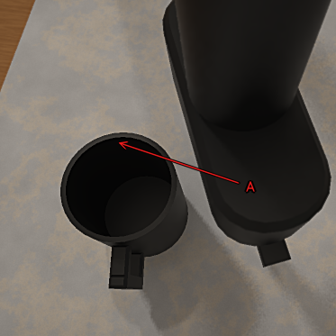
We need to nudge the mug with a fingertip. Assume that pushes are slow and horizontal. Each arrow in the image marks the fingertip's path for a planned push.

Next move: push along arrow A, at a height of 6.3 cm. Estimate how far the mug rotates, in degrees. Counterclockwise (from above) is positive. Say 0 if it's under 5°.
35
